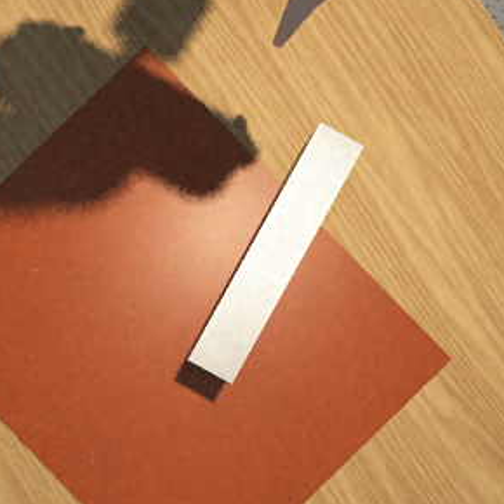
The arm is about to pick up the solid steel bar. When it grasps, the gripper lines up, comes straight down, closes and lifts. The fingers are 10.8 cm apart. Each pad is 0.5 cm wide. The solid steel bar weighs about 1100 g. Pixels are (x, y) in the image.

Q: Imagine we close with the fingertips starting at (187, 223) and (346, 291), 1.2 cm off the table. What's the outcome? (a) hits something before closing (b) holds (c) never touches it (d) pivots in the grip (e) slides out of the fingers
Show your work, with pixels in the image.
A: Way in: clear.
The fingers overlap it by 1.9 cm from their tips.
Width at the pads: 2.8 cm
Once gripped, the pads press on it about 5° from head-on.
Weight: about 1100 g
Center of mass: (269, 258), 0.1 cm horizontally from the middle of where it's gripped
The pads can hold that.
Answer: b
